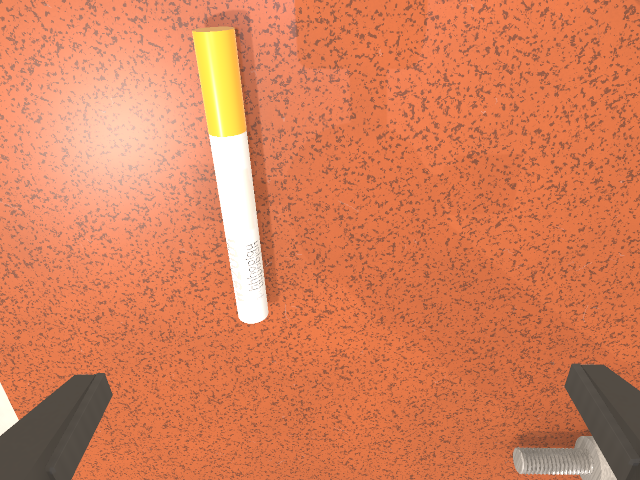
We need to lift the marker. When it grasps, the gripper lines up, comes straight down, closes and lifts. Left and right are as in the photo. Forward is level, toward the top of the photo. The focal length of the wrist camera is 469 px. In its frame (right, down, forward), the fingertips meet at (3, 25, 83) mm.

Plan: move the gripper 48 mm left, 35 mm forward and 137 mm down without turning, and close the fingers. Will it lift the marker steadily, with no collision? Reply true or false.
true

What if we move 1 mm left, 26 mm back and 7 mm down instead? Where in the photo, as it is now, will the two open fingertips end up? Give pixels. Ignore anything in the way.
(144, 442) and (514, 436)

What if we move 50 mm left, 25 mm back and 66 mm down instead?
(54, 281) and (300, 275)

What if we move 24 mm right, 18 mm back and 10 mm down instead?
(255, 406) and (633, 399)
